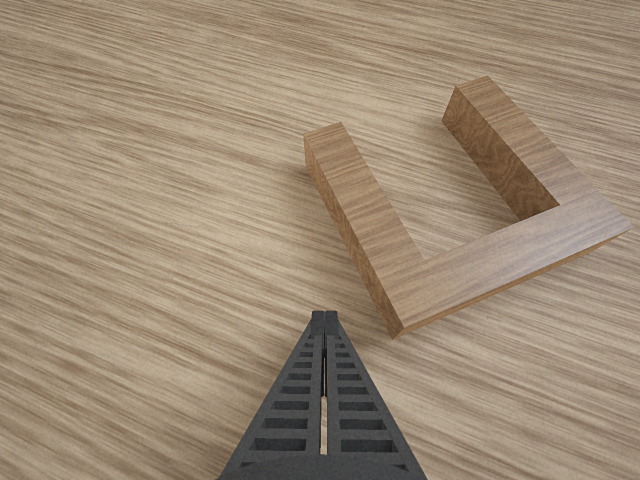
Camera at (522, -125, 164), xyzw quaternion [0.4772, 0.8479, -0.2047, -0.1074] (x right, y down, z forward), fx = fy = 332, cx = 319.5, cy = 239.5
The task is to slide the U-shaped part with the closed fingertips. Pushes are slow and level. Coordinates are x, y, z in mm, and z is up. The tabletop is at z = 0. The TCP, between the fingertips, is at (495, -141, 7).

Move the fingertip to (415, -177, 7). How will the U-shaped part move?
It slides, and turns clockwise by about 15° (seen from above).

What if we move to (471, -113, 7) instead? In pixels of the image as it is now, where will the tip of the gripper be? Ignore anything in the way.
(402, 318)

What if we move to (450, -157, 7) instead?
(342, 240)
